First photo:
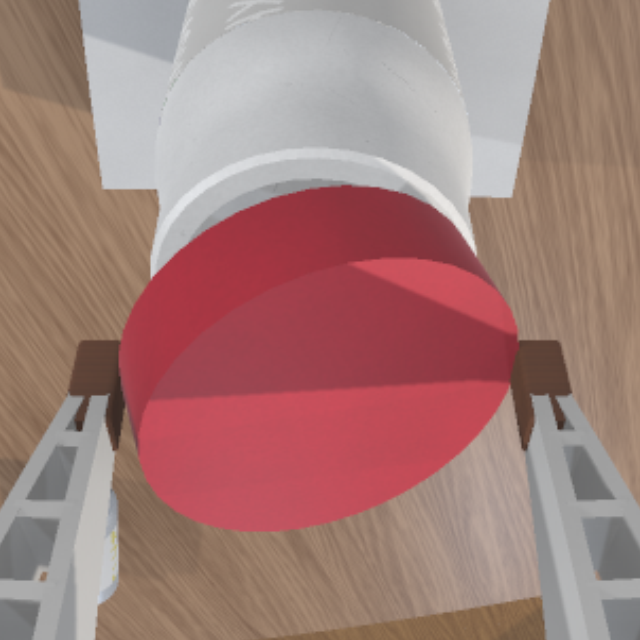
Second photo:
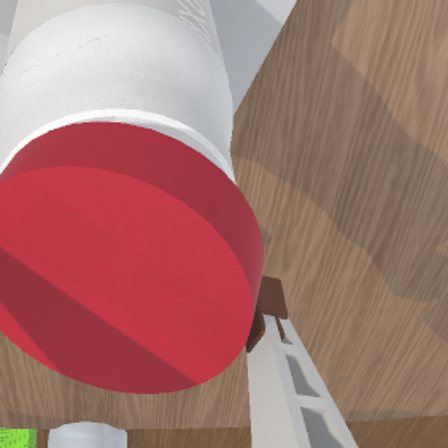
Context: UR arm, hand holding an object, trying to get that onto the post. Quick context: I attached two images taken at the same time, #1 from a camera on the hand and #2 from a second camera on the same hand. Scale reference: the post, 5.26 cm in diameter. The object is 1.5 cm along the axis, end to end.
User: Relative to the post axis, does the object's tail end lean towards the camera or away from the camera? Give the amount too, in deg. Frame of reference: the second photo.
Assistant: towards, 7 deg
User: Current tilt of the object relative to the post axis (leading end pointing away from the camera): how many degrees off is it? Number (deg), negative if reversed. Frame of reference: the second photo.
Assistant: 7
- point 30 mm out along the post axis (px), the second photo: [116, 324]
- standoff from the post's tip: 9.9 mm
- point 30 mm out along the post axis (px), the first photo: [314, 438]
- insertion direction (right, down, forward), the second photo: [0.00, -0.73, 0.68]
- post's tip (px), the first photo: [314, 288]
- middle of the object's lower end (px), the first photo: [303, 338]
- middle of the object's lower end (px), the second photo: [124, 243]
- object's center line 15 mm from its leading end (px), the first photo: [335, 411]
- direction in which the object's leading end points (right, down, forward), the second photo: [0.29, -0.63, 0.72]
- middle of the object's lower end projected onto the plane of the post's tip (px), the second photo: [123, 210]
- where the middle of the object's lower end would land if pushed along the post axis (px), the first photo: [304, 293]
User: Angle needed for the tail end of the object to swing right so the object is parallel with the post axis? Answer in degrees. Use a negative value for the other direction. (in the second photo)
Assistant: 17
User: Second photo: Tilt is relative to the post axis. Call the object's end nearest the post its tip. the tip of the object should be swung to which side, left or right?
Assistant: left
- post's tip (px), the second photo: [115, 211]
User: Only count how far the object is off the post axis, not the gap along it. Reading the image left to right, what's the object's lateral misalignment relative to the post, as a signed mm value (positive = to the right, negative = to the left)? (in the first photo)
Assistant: -1.6 mm
